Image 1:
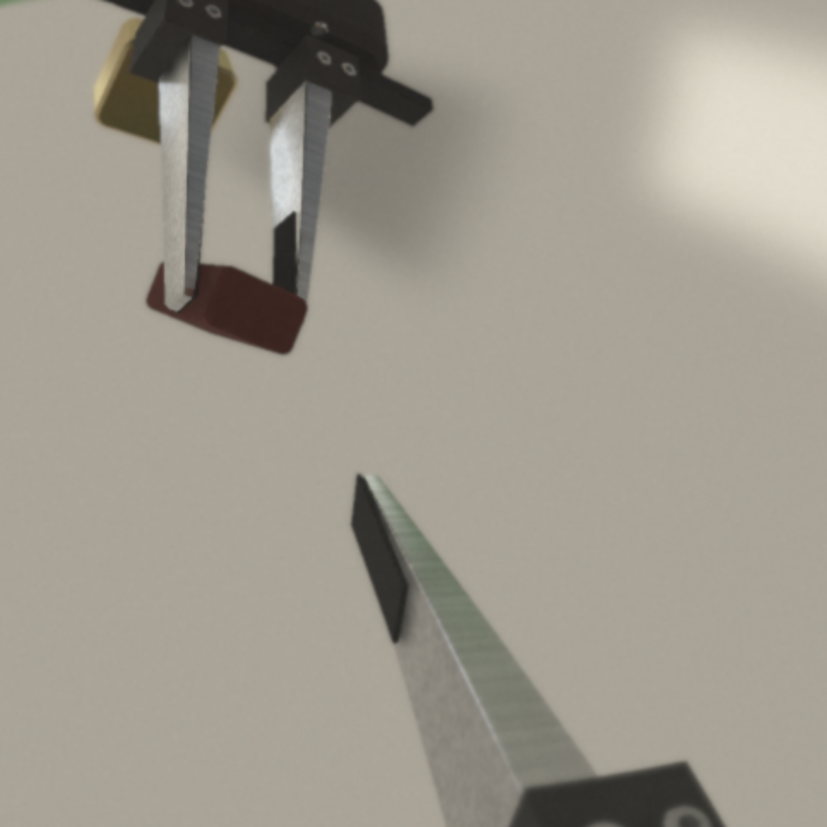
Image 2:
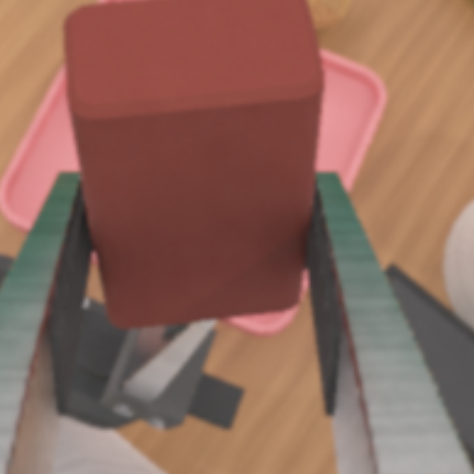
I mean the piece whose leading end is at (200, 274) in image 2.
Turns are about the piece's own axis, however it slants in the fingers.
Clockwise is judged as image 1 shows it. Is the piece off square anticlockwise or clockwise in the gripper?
Clockwise
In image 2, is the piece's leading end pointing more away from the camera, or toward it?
Away
